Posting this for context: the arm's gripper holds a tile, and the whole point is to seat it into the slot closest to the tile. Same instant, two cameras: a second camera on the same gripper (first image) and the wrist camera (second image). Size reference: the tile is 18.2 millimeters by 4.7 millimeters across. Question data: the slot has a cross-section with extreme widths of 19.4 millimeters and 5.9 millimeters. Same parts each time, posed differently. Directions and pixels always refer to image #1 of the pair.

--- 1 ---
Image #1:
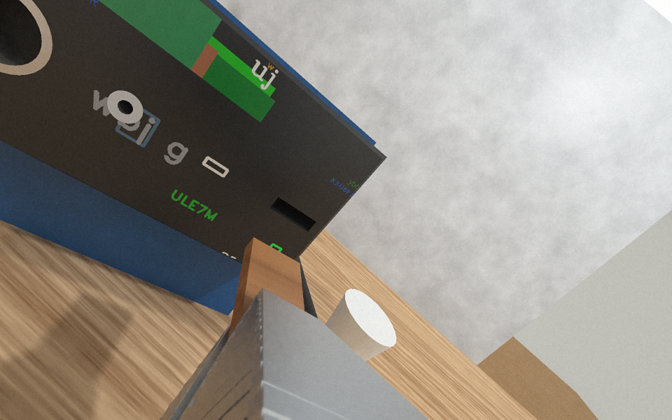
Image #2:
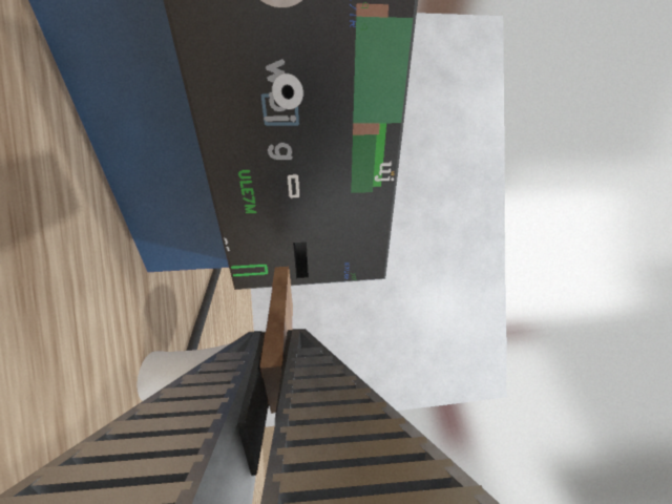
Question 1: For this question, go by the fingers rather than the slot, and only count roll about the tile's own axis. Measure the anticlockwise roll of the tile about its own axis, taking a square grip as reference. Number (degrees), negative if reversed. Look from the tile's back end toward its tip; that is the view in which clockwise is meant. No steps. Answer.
0
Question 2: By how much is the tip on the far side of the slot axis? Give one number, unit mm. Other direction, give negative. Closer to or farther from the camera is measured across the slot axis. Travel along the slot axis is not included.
1.3
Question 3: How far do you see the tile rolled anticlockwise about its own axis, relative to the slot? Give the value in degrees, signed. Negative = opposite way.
0
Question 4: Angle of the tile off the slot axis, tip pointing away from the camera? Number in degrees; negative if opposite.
0
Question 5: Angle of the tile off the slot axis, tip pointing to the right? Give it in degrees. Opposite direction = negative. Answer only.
0
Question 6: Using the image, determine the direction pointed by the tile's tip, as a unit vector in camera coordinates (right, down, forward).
[-0.17, -0.44, 0.88]
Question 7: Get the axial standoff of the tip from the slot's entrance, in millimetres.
26.0 mm

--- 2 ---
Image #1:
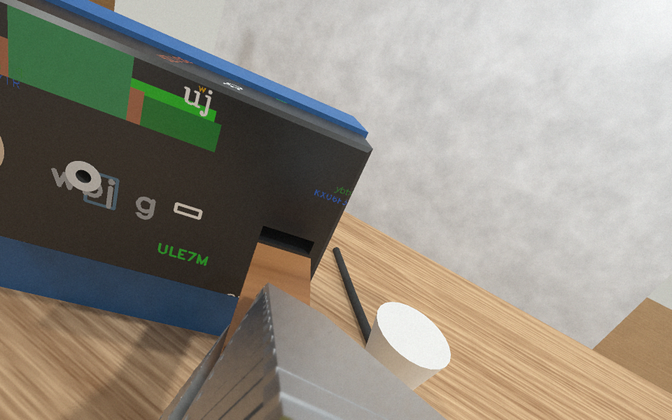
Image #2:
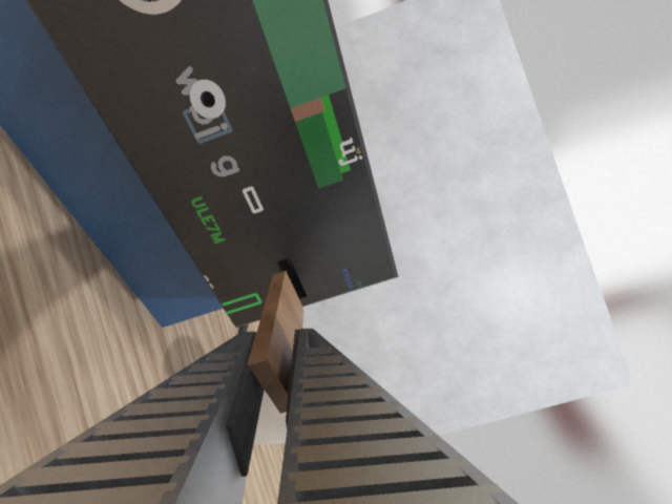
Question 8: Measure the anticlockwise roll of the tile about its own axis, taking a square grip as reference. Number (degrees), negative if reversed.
17
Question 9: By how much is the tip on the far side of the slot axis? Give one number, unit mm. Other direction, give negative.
-0.1
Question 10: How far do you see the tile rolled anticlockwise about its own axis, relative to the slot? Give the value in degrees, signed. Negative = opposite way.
0
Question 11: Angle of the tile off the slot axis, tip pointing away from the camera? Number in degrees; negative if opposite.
0
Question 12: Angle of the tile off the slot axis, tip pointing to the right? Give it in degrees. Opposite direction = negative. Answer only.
0
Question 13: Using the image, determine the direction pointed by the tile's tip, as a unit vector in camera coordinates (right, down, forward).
[-0.07, -0.42, 0.90]
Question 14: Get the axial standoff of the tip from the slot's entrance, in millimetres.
10.1 mm

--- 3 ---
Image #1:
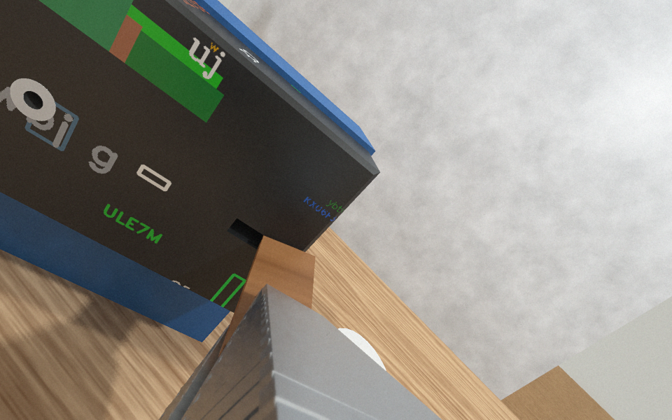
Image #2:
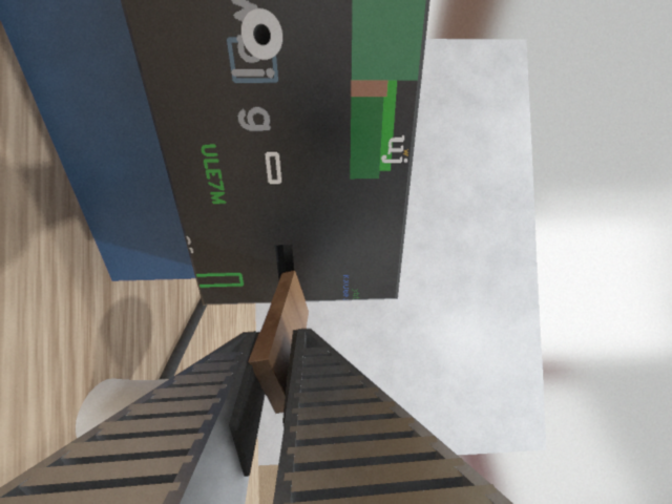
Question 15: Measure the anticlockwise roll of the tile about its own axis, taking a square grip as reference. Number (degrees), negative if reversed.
13
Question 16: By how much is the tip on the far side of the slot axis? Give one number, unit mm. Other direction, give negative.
1.0
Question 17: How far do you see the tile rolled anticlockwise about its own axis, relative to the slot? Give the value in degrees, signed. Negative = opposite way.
13
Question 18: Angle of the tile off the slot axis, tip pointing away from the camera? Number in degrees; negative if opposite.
-3
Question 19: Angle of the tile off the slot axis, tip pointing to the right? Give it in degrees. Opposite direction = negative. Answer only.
1
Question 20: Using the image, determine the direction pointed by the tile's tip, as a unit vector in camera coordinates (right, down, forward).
[-0.02, -0.47, 0.88]
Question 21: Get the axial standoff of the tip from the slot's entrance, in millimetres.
0.4 mm

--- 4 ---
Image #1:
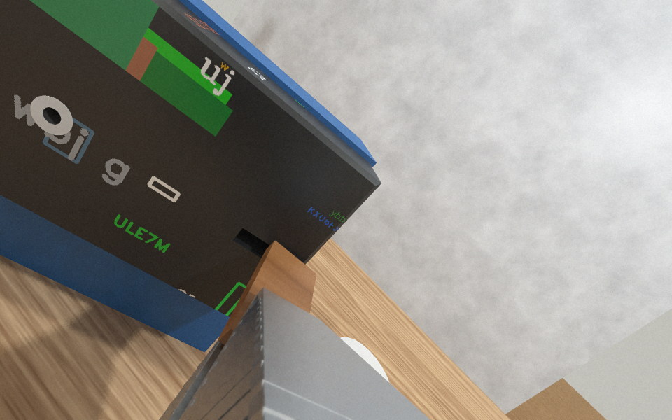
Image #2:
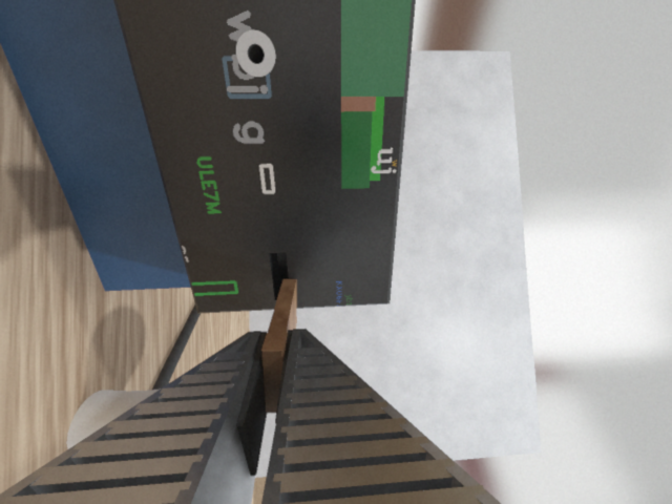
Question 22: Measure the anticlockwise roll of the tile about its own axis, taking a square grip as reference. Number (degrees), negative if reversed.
-3
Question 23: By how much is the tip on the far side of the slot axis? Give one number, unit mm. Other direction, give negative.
1.3
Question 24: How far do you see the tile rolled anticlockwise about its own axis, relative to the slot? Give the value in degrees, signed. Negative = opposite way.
-3
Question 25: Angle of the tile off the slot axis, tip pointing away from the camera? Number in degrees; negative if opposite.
2
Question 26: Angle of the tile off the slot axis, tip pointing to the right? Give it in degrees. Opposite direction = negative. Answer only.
6
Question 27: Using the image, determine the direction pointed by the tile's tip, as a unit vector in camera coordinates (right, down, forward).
[0.03, -0.35, 0.94]
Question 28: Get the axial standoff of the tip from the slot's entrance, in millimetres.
1.1 mm

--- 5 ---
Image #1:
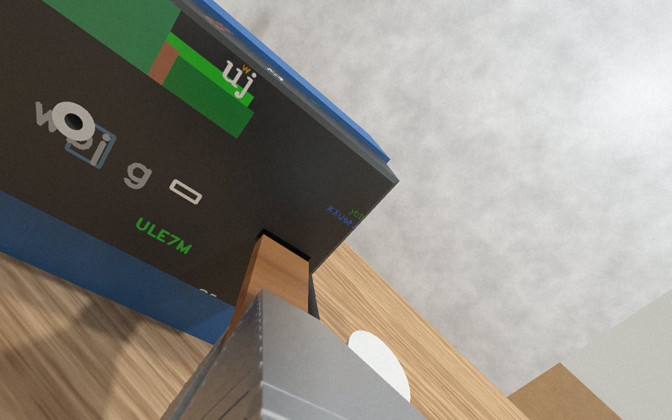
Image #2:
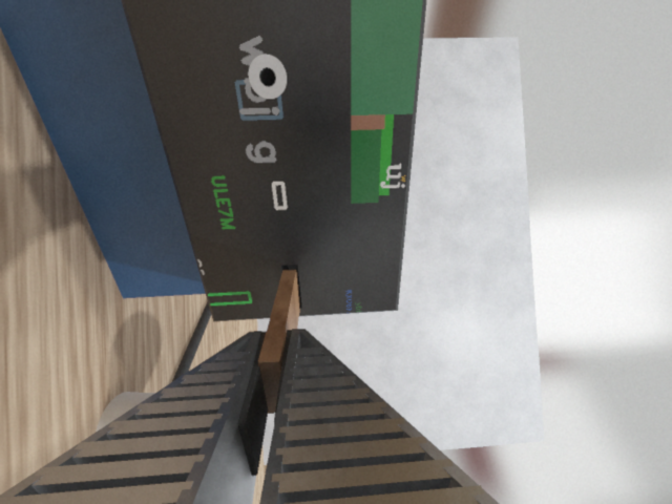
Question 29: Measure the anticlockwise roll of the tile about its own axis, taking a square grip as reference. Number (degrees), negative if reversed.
0
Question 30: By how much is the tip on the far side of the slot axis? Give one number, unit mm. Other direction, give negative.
0.1
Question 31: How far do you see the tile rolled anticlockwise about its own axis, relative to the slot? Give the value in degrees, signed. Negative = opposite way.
-1
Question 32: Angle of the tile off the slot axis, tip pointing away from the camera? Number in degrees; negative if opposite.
-1
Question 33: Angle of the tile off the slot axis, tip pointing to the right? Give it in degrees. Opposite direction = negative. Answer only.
0
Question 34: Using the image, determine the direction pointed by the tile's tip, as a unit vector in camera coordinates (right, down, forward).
[-0.07, -0.45, 0.89]
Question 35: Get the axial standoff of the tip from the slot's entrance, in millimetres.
2.3 mm
